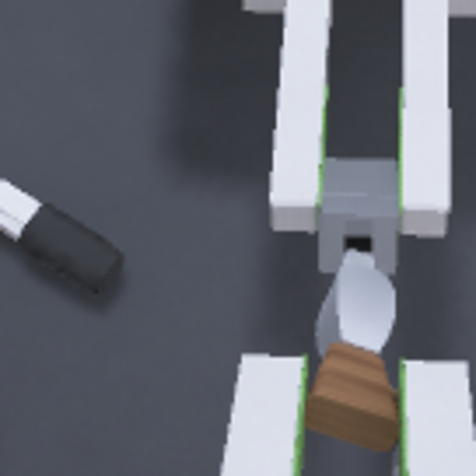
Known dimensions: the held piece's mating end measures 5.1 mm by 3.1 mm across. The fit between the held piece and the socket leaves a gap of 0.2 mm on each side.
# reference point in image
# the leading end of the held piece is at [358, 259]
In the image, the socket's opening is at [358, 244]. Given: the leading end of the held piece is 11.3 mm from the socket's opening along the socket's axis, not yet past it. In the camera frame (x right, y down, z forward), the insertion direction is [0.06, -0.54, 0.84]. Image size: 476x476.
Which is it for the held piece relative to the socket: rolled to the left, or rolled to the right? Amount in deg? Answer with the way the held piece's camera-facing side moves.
Unclear from this view: somewhere between 4.0° right and 39.0° right. A closer look or another angle would help.
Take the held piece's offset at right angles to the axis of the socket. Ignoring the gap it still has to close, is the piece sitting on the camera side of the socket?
Yes
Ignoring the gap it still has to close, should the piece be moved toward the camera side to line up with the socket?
No
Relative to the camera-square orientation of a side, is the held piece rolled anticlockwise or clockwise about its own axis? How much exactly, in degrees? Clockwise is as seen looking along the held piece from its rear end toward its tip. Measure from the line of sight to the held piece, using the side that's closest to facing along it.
Can't tell exactly from this view: probably between 44.0° clockwise and 8.0° clockwise. I'd look again from closer, or from another side.
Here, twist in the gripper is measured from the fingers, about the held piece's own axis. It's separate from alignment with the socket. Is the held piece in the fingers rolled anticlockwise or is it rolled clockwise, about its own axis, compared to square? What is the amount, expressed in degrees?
Can't tell exactly from this view: probably between 44.0° clockwise and 9.0° clockwise. A closer look or another angle would help.
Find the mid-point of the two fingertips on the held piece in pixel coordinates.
[353, 383]
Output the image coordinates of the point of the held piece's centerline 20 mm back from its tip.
[355, 322]
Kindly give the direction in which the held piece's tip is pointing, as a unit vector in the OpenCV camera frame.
[0.06, -0.54, 0.84]
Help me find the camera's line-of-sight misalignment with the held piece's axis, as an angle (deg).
30.7°
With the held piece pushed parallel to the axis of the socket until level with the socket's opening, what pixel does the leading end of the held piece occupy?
[359, 228]
